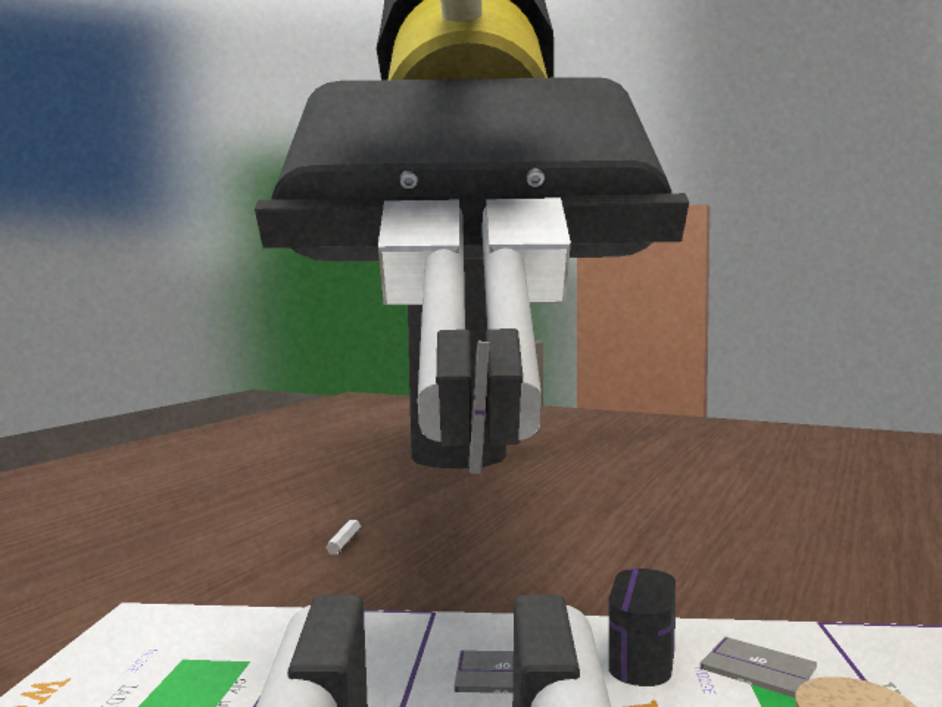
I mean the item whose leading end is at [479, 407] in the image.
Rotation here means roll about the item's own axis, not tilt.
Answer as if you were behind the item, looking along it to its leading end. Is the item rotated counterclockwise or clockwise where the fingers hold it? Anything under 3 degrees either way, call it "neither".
counterclockwise
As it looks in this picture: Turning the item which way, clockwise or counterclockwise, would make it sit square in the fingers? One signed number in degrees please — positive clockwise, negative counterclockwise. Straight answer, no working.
-5
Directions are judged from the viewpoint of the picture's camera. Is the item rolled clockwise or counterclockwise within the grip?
clockwise
